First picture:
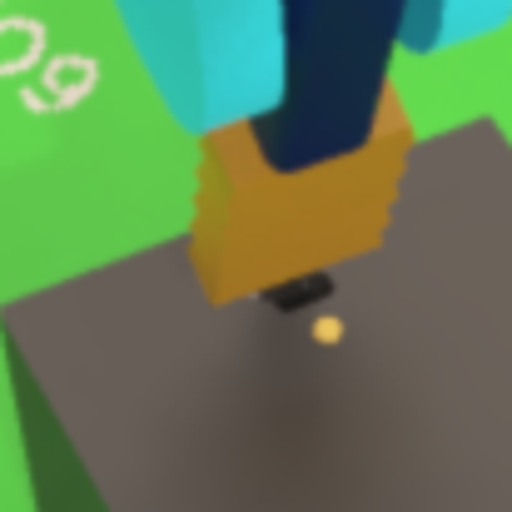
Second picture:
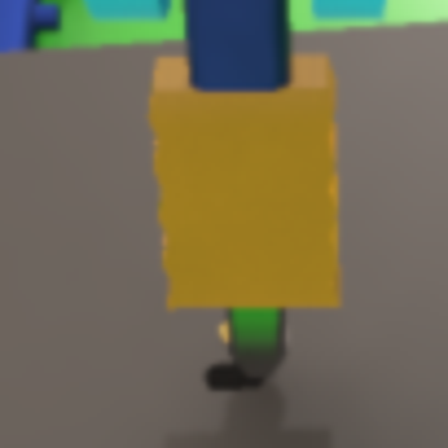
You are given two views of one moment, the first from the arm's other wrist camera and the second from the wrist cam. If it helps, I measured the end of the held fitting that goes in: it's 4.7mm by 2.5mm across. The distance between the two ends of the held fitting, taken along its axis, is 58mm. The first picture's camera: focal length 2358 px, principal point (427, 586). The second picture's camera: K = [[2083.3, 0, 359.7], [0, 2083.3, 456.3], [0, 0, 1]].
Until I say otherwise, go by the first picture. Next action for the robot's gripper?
Swing the held fitting's back end 5° to the left and 16° away from the viewer, pivoting on its tip. Turn it 3° anticlockwise, as seen from its back end. Shift the held fitting 2.0 mm to the right and 0.6 mm away from the viewer. Then guide it straight in.
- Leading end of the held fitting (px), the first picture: (276, 291)
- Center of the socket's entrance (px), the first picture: (302, 291)
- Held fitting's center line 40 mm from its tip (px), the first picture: (329, 36)
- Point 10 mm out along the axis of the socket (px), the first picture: (301, 205)
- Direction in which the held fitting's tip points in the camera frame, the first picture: [-0.14, 0.25, 0.96]
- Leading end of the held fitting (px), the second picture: (259, 371)
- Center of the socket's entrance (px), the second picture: (235, 376)
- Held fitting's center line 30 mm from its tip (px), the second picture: (239, 47)
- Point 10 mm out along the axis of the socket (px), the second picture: (223, 306)
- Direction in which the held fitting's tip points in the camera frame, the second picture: [0.01, 0.73, 0.68]
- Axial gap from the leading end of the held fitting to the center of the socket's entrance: 0.9 mm
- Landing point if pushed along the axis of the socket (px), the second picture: (260, 377)
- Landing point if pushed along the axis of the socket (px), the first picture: (276, 298)
